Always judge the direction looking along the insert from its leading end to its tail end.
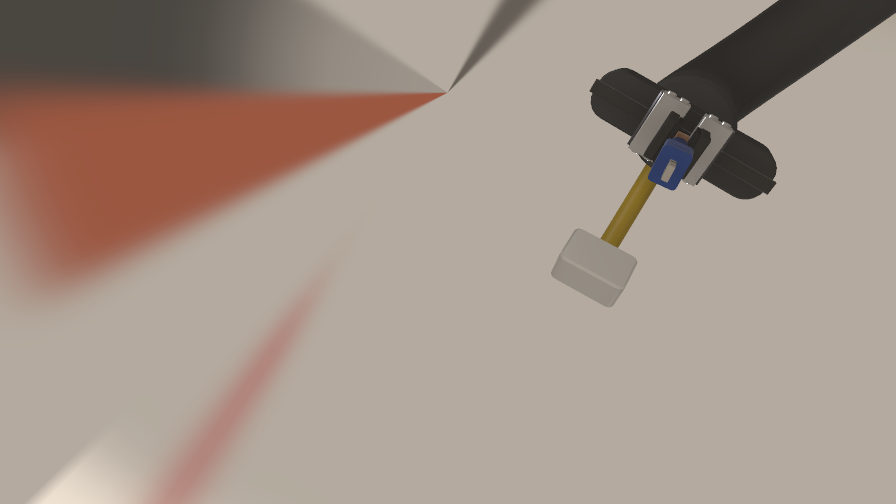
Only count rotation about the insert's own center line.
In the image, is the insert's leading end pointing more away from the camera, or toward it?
toward
